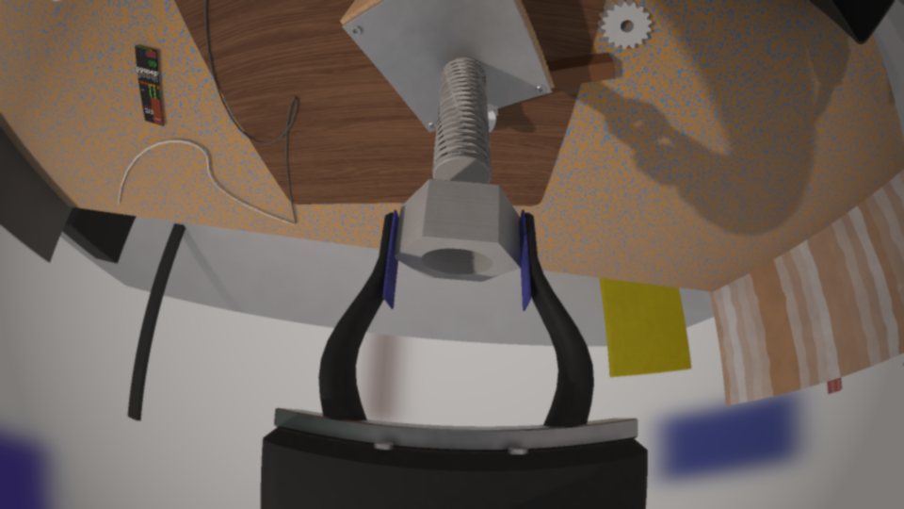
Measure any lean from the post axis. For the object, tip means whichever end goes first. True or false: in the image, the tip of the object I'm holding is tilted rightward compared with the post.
True
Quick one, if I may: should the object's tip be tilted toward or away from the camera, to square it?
Away
